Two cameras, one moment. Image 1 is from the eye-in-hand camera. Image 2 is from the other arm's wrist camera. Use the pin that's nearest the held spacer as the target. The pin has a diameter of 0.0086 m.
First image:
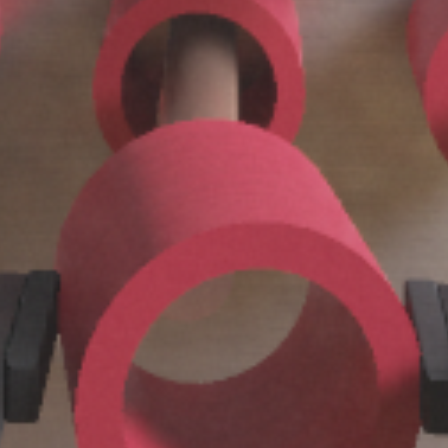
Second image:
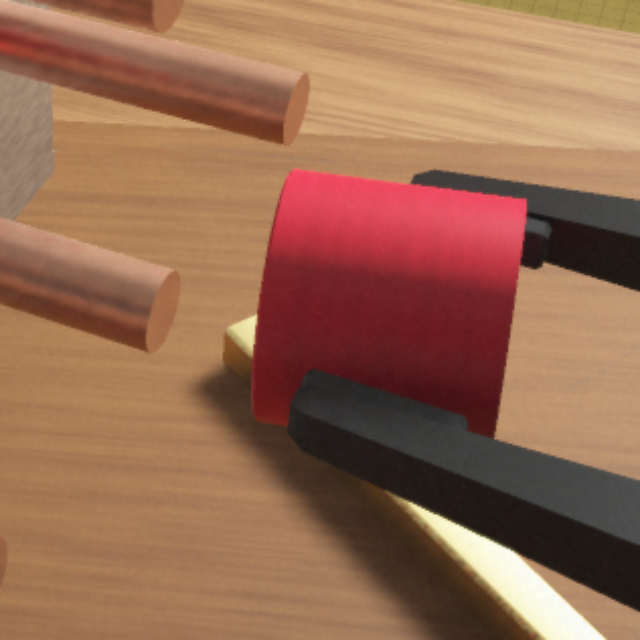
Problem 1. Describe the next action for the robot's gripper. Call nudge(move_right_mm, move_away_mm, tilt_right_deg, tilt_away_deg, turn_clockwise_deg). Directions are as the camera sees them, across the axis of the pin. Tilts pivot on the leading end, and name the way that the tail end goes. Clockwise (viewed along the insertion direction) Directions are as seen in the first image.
nudge(-1.5, 5.0, -10, 2, 0)
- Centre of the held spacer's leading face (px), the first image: [202, 269]
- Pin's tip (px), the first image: [184, 271]
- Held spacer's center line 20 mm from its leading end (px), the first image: [248, 392]
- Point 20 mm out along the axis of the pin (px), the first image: [175, 391]
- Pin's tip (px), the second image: [163, 312]
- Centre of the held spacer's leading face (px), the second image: [274, 294]
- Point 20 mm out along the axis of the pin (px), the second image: [360, 373]
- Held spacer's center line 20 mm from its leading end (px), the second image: [492, 328]
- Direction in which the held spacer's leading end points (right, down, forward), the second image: [-0.95, -0.14, 0.29]
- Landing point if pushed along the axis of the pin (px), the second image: [172, 263]
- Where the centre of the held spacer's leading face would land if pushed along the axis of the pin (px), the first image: [205, 215]
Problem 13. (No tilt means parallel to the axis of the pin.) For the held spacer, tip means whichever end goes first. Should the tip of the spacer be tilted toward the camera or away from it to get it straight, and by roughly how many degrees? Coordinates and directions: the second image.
Away from the camera, 7°
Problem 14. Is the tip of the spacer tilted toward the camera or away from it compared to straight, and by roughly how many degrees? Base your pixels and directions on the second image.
Toward the camera, 7°
